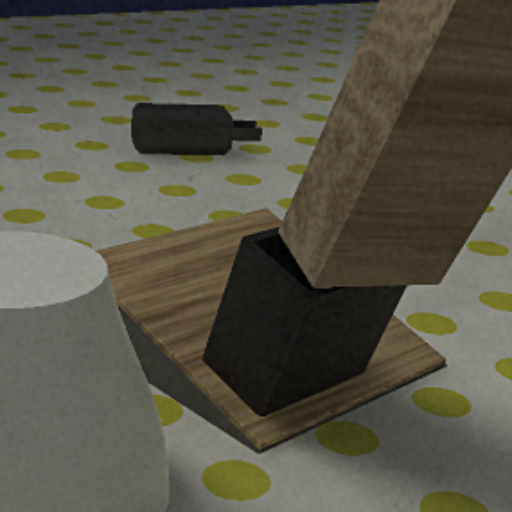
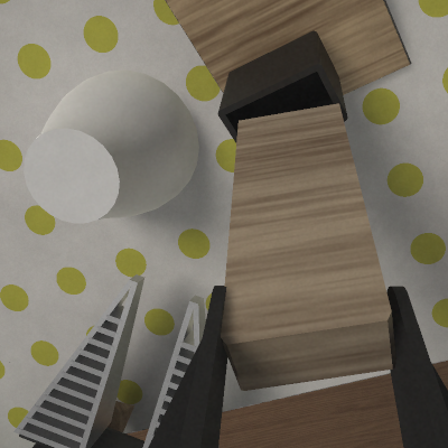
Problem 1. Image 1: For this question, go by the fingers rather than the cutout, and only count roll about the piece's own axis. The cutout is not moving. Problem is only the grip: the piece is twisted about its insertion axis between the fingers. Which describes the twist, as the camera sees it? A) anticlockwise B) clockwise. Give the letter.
A

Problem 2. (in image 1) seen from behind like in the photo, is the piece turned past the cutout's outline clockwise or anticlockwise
clockwise

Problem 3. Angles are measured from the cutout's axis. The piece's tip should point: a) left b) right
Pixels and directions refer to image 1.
b

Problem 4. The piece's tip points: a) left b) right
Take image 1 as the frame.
a

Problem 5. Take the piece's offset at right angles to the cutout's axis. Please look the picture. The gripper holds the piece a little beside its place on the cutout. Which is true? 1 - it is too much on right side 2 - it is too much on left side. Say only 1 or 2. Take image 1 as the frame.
1

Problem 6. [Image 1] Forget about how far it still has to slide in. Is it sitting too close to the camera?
Yes
